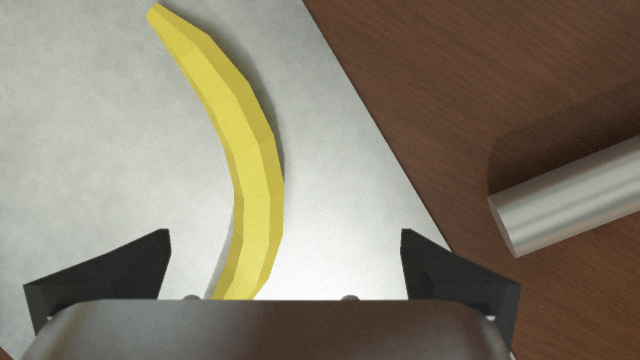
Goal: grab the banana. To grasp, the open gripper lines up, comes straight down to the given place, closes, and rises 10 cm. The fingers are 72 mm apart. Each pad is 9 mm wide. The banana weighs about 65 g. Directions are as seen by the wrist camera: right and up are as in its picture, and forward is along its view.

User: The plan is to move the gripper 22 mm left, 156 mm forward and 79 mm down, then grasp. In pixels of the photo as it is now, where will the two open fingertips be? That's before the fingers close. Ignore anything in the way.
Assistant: [205, 343] and [325, 343]

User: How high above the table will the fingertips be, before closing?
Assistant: 10 mm

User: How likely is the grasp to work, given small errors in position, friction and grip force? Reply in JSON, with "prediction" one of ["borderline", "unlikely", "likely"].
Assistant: {"prediction": "unlikely"}

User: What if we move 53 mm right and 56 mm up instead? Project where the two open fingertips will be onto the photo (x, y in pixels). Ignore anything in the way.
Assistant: [339, 60] and [569, 60]

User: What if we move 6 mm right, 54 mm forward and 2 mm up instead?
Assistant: [220, 221] and [395, 221]
